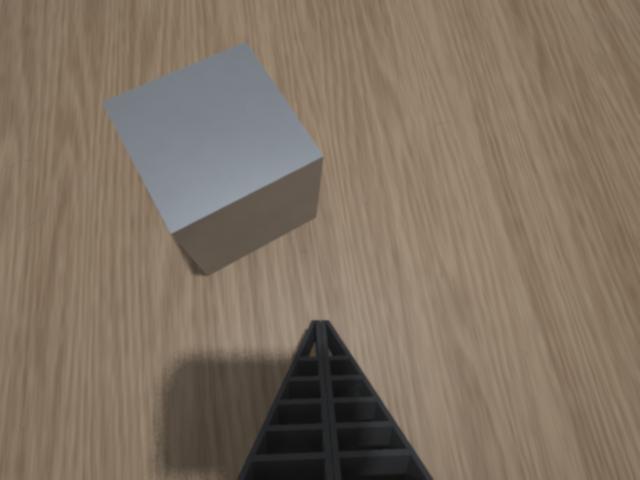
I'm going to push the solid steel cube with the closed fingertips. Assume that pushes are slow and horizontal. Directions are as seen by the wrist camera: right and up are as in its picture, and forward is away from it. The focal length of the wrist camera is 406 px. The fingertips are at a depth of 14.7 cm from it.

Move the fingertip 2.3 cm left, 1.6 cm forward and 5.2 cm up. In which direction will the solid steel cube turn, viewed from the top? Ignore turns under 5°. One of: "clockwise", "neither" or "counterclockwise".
counterclockwise

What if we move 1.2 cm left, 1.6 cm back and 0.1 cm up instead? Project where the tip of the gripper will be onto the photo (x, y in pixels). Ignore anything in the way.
[282, 339]

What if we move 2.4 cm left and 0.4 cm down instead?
[253, 342]

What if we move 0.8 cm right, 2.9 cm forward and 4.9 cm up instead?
[338, 201]

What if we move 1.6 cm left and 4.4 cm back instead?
[256, 368]

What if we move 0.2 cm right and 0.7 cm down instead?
[324, 350]
